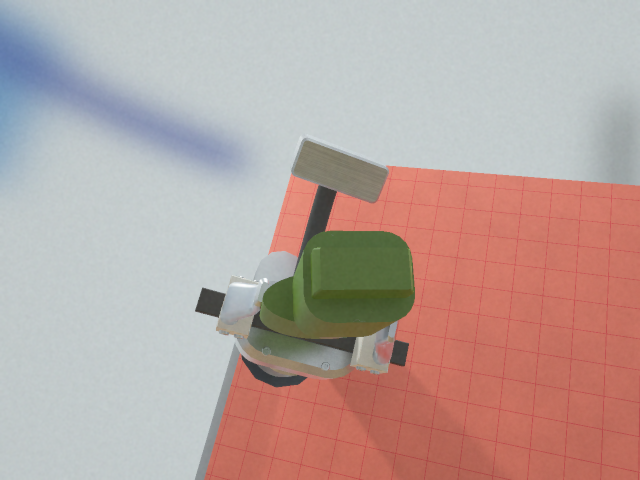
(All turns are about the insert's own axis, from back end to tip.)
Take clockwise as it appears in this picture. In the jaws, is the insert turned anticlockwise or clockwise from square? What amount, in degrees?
15 deg anticlockwise
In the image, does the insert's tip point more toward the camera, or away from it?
toward
